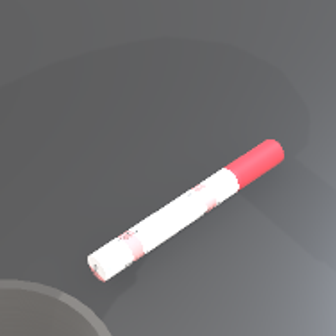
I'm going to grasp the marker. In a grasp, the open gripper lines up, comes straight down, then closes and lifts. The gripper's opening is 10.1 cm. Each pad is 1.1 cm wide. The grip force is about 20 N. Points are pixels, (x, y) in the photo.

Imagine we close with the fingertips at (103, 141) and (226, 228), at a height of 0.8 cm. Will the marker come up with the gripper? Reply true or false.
true
